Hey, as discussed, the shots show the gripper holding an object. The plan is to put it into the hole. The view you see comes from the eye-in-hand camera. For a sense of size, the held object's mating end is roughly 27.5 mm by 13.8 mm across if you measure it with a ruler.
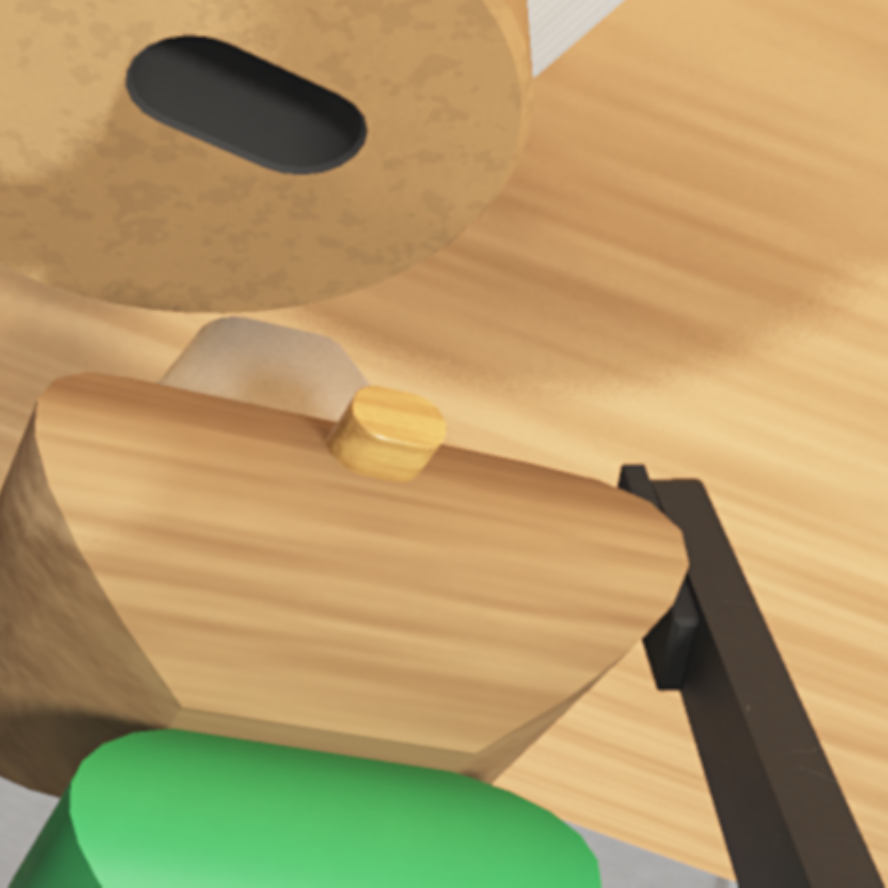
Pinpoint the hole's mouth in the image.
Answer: (248, 108)
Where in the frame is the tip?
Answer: (269, 350)
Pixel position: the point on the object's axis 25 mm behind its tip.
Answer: (278, 548)
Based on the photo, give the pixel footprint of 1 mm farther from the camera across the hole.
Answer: 6.1
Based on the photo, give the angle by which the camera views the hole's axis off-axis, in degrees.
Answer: 48
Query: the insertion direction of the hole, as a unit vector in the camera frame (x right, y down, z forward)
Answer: [0.05, -0.85, 0.53]
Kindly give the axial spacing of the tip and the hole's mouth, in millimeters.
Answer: 27.9
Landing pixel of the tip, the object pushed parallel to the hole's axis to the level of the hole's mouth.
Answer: (277, 146)
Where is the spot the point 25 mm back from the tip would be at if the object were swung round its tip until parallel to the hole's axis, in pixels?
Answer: (261, 566)
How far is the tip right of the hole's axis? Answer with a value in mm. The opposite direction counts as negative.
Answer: 3.5
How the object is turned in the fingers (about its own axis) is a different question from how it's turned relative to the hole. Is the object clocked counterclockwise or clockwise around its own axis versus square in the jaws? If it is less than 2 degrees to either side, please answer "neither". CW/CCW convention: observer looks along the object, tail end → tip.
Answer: Clockwise
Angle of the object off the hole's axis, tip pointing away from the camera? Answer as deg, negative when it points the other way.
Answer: 8
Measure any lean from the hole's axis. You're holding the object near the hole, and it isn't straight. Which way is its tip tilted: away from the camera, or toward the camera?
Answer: away
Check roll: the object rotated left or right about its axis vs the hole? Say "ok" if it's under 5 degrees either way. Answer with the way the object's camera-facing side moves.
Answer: Left
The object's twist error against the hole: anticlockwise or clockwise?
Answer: The twist error is anticlockwise.
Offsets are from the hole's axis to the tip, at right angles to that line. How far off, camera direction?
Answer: 6.3 mm too far from the camera.
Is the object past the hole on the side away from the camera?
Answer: Yes
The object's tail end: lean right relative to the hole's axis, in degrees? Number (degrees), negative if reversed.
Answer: 3
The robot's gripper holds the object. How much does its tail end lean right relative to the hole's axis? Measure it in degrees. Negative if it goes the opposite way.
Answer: 3
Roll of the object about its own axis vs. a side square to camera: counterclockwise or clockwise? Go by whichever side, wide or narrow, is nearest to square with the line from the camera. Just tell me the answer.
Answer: Clockwise
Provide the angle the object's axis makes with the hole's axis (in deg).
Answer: 9
